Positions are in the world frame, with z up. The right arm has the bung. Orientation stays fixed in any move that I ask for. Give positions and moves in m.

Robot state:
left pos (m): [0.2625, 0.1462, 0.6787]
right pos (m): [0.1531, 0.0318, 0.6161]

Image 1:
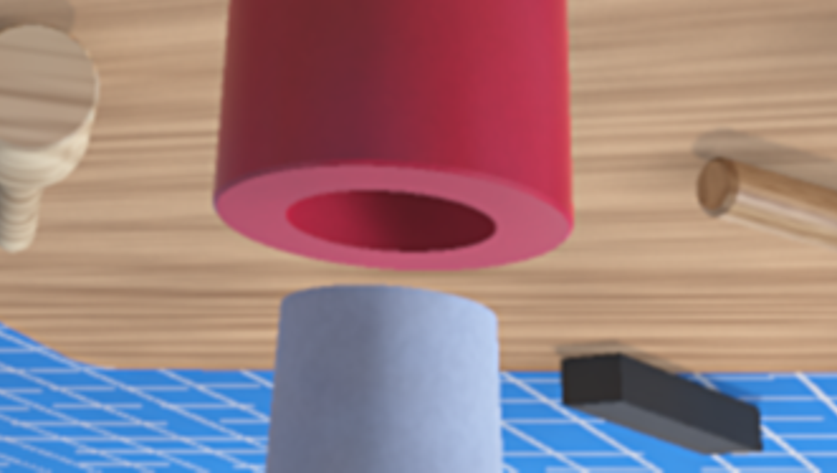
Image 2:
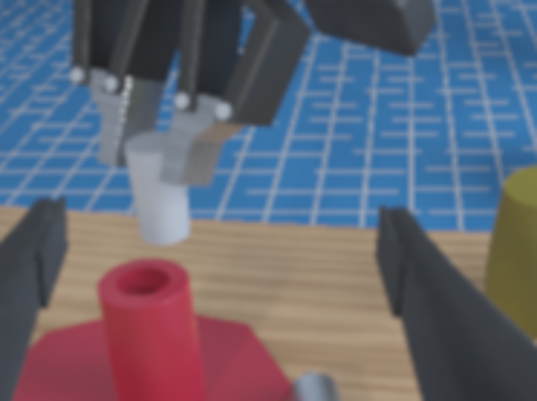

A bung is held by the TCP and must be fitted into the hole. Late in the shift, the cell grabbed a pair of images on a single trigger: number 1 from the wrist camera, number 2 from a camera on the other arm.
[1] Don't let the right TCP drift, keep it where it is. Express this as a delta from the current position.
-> [0.0000, 0.0000, 0.0000]
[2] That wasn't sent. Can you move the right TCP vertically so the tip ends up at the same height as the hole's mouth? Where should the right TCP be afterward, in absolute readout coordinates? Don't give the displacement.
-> [0.1531, 0.0318, 0.6050]
